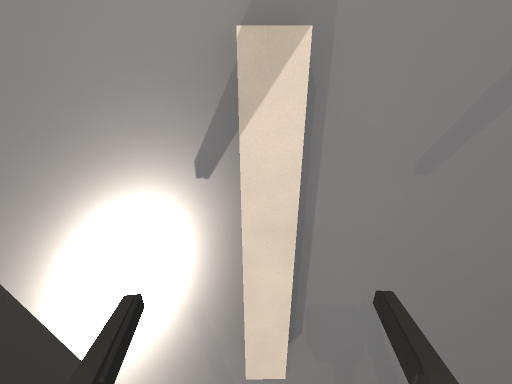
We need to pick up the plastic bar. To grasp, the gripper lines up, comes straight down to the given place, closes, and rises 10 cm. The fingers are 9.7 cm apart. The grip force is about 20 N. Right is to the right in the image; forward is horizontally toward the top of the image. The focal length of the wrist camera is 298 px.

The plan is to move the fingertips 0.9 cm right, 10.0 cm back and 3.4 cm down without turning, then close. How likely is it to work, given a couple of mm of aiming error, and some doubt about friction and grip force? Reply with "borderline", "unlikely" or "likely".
borderline

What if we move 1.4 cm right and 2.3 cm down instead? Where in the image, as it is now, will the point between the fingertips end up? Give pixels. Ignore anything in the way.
[287, 261]

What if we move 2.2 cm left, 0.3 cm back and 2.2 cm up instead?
[199, 352]

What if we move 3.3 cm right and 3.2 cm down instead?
[322, 249]

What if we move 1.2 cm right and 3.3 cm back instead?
[283, 348]
